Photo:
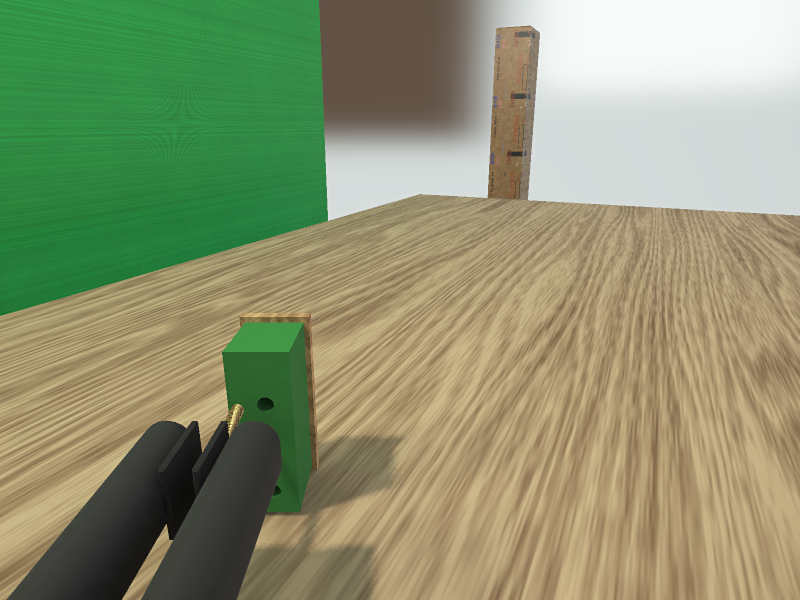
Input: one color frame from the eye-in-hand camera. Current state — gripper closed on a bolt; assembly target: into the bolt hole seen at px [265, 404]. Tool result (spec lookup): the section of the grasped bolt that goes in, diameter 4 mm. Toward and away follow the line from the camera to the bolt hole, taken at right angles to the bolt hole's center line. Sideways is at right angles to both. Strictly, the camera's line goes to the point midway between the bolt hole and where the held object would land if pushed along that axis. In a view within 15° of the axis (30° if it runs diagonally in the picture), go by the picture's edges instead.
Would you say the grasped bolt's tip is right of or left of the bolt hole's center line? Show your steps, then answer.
Tip at [237, 409], bolt hole at [265, 404]
Gap along the axis ≈ 3.1 mm
Pushed straight in, it lands at [240, 404]
Its miss has a component of 22.3 px left
Scale that way ≈ 3.23 px/mm
Offset = 22.3 / 3.23 = 6.9 mm
So: left
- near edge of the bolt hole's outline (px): [268, 398]
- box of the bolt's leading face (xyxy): [231, 403, 244, 414]
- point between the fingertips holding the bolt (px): [213, 452]
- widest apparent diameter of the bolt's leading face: 13 px
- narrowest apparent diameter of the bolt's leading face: 10 px
